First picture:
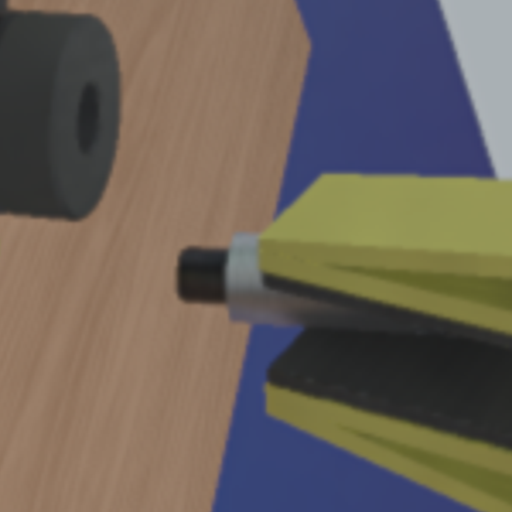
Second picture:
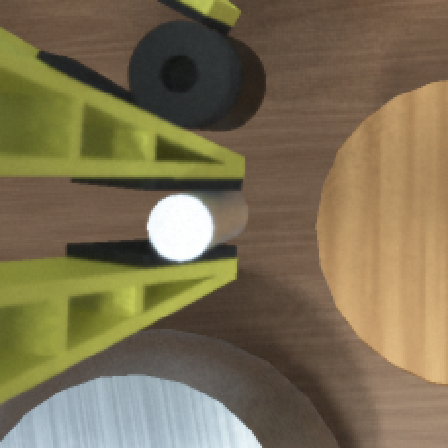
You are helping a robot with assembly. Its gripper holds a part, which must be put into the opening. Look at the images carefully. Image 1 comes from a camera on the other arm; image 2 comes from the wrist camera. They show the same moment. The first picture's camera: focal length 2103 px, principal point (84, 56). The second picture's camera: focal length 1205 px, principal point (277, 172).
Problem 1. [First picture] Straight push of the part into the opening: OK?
No. Swing the part's tail end 3 degrees toward the bottom of the picture and 5 degrees toward the viewer, pivoting on its tip. Shift the part 0.012 m toward the top of the picture and 0.019 m toward the viewer. Then guide it straight in.
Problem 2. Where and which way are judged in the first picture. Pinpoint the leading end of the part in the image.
(180, 274)
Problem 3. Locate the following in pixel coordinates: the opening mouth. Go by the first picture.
(90, 118)
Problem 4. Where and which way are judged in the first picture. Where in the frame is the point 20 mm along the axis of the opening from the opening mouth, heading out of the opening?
(336, 138)
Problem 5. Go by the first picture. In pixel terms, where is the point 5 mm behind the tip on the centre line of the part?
(237, 277)
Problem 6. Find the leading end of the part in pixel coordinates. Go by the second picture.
(227, 211)
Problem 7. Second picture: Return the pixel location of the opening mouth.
(178, 74)
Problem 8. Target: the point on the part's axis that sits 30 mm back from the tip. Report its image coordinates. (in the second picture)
(189, 224)
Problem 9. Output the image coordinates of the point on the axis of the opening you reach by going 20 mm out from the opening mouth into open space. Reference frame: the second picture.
(136, 64)
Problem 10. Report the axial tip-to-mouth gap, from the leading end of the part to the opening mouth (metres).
0.003 m
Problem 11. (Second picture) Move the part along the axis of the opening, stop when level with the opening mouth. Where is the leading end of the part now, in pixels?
(232, 210)
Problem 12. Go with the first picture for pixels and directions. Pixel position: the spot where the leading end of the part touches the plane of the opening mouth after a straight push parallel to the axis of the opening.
(146, 270)
